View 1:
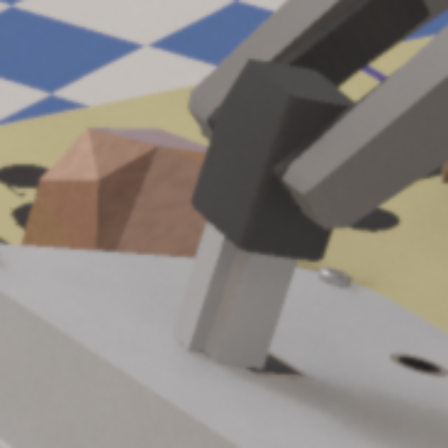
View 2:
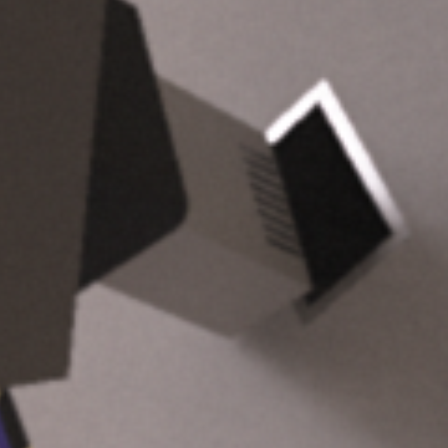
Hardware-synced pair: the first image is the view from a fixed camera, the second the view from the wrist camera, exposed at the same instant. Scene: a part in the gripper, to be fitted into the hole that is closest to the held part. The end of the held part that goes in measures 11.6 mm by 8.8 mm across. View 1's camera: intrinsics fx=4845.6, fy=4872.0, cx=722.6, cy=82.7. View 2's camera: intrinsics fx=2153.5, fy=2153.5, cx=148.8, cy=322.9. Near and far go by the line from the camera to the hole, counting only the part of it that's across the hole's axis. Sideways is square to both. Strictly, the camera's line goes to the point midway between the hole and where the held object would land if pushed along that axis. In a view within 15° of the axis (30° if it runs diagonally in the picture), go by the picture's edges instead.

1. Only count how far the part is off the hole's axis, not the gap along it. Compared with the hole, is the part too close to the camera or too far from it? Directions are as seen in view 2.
Too far
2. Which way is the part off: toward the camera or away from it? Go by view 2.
Away from the camera, 3 mm.
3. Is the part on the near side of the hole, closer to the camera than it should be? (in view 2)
No
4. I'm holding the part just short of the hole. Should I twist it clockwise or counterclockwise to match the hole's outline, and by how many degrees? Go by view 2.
Counterclockwise, 11 degrees.
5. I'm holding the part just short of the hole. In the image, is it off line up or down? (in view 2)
down
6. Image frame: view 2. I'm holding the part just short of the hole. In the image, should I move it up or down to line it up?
up
